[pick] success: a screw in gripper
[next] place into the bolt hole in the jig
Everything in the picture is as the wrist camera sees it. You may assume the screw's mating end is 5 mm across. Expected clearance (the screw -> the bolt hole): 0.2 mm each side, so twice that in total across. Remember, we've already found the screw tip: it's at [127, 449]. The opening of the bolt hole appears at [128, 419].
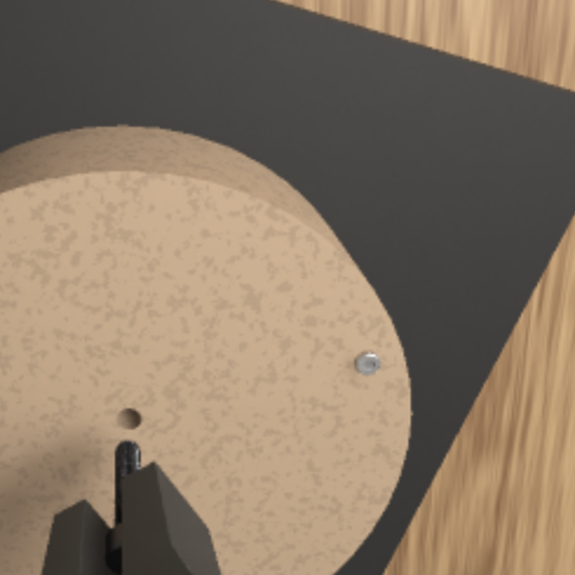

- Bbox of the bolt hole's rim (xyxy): [116, 408, 141, 429]
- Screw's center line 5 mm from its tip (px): [127, 465]
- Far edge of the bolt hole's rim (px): [129, 429]
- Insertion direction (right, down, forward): [-0.04, -0.40, 0.92]
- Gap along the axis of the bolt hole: 11 mm
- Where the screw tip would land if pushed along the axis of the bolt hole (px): [126, 417]
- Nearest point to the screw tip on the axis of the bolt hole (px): [130, 451]
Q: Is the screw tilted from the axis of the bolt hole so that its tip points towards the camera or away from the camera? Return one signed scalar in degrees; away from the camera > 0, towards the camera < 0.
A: 0
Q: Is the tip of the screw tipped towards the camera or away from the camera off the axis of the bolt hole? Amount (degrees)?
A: 0 deg
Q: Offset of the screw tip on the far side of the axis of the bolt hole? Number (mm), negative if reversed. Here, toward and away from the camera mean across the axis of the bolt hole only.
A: -1
